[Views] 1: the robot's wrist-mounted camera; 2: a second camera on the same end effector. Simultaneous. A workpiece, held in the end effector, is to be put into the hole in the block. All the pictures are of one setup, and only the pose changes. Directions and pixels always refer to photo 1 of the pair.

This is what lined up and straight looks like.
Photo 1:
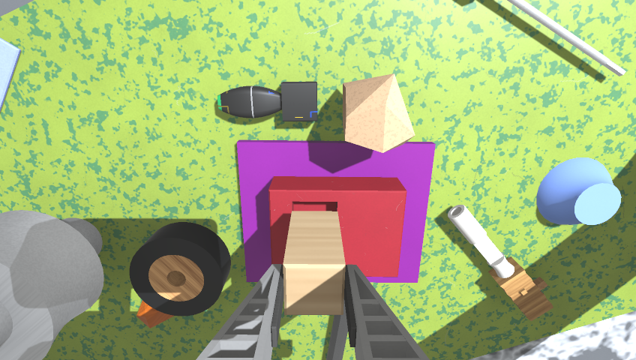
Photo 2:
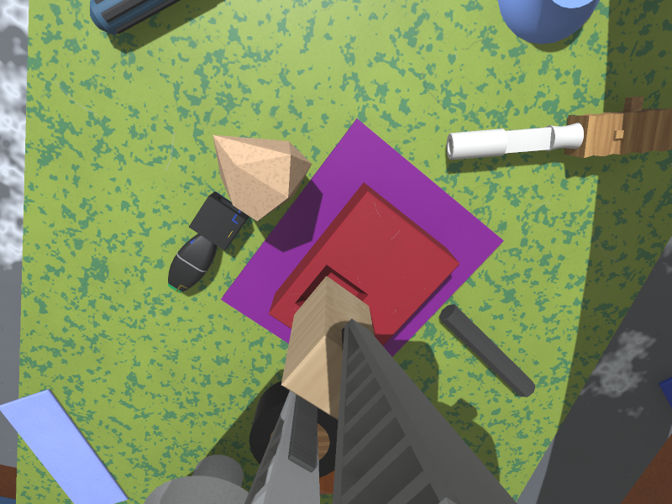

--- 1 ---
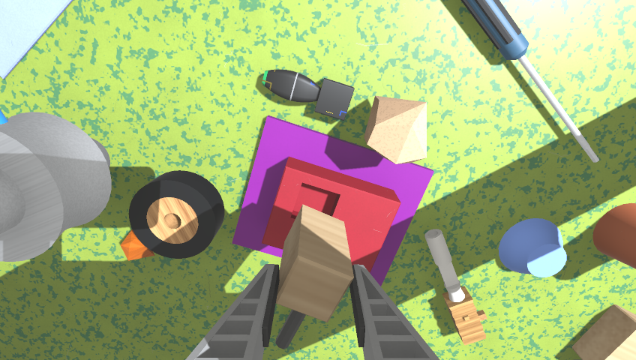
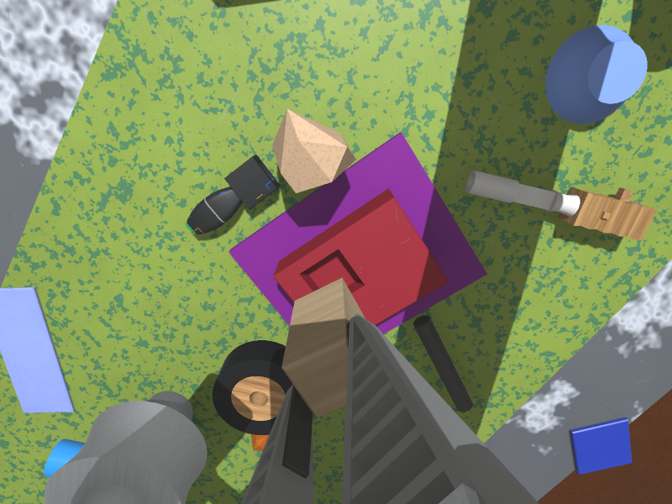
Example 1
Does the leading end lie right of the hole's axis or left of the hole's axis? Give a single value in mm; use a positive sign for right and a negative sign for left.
0
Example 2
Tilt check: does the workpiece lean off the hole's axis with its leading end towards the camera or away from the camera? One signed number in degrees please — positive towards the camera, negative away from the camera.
0
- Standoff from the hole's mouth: 27 mm

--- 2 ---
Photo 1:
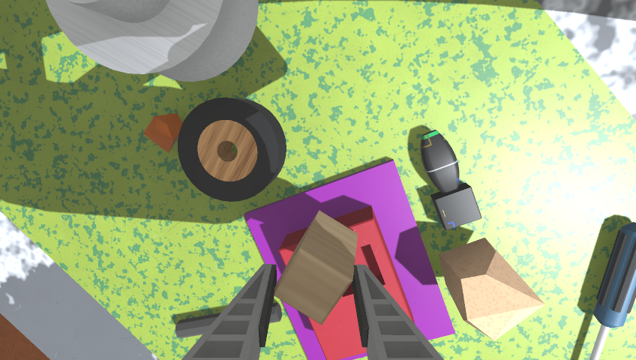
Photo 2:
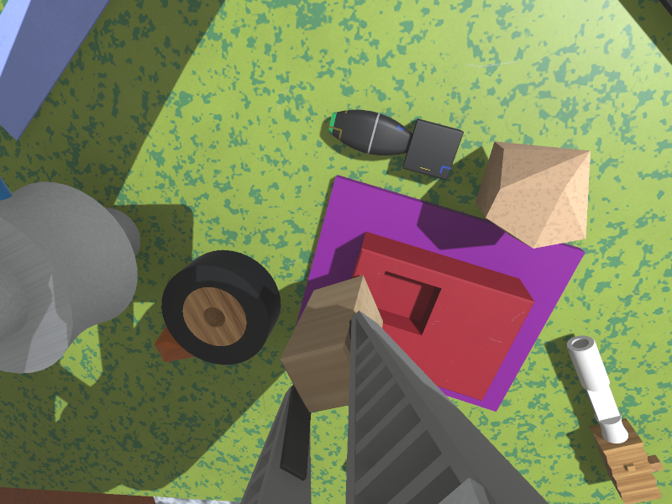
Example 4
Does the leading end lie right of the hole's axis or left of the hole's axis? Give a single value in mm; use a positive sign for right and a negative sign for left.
-14
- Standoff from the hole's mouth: 1 mm

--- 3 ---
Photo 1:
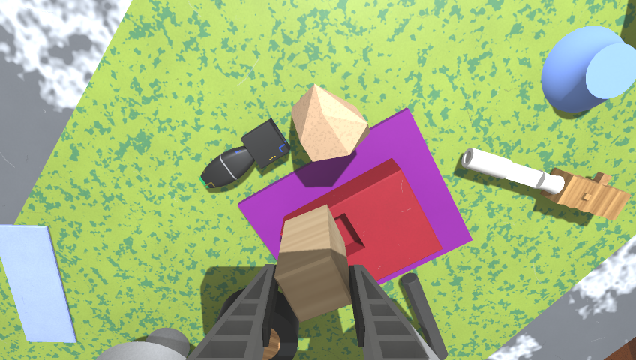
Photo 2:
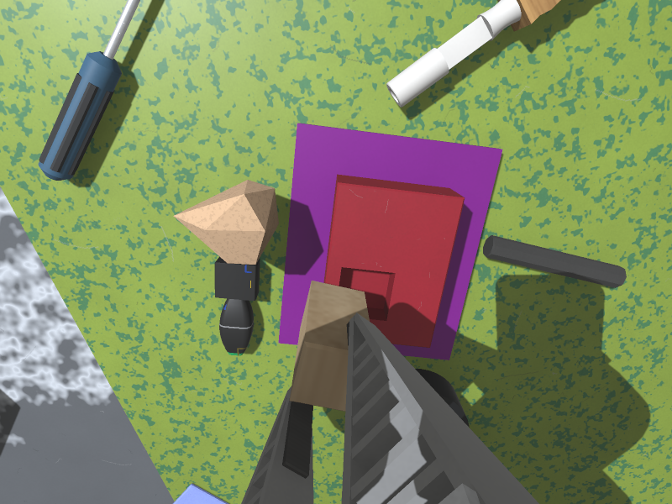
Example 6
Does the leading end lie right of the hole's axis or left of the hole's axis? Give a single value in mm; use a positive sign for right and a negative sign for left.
-9
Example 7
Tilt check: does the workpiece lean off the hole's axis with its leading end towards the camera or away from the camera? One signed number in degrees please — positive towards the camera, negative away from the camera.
0
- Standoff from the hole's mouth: 6 mm
